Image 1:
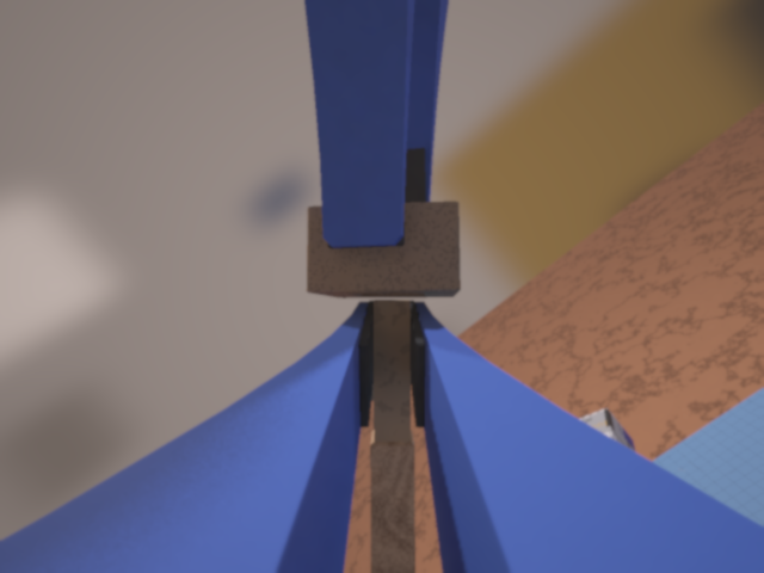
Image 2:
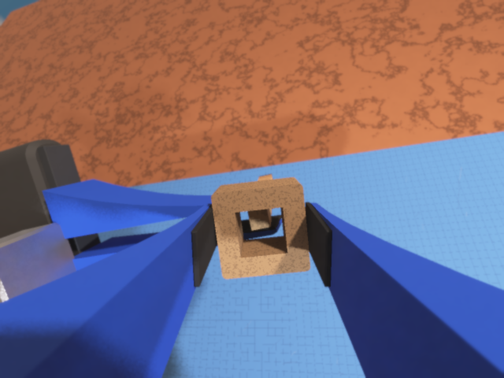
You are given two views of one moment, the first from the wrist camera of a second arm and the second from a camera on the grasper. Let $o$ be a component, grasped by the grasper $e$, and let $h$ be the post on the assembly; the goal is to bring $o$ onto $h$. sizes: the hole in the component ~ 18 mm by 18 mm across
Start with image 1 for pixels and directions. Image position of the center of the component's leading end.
x=389, y=295
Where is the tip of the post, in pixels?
x=391, y=299
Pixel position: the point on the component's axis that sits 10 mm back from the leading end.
x=389, y=256
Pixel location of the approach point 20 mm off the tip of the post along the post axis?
x=391, y=221
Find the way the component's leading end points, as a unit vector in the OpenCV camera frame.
[0.00, 1.00, -0.09]
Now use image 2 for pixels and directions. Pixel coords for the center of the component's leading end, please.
x=261, y=218
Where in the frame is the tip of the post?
x=259, y=219
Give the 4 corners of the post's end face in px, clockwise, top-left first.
x=247, y=212, x=266, y=208, x=270, y=226, x=251, y=230
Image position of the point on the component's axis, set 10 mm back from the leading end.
x=261, y=225
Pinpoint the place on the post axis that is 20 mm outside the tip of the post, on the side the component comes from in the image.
x=256, y=234
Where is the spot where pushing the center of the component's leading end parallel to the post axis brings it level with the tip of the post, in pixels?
x=261, y=217
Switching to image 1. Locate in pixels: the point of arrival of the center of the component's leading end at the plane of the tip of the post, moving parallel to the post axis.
x=389, y=299
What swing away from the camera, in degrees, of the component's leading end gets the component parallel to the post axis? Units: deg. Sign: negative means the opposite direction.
+3
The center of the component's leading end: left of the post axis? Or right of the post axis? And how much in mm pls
Left, 1 mm
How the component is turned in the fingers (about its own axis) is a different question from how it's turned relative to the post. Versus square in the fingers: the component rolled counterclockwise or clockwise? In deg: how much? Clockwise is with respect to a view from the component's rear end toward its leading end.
Counterclockwise, 6 degrees
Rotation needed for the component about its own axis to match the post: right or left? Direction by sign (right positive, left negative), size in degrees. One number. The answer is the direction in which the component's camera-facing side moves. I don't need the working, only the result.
+6
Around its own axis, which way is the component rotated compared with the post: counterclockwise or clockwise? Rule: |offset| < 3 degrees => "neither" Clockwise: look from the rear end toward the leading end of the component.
Clockwise
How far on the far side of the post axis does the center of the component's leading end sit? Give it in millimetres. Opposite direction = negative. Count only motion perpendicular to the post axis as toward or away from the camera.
+1
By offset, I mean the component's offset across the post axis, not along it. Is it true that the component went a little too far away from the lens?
Yes
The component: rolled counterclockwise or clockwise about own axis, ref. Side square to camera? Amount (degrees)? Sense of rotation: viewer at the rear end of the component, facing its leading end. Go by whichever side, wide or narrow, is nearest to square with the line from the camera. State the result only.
Clockwise, 6 degrees
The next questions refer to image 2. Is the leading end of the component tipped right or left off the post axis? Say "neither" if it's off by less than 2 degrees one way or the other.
Left
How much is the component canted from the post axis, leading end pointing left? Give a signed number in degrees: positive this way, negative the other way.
+3
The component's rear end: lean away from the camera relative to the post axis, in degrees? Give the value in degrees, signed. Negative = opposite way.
-1
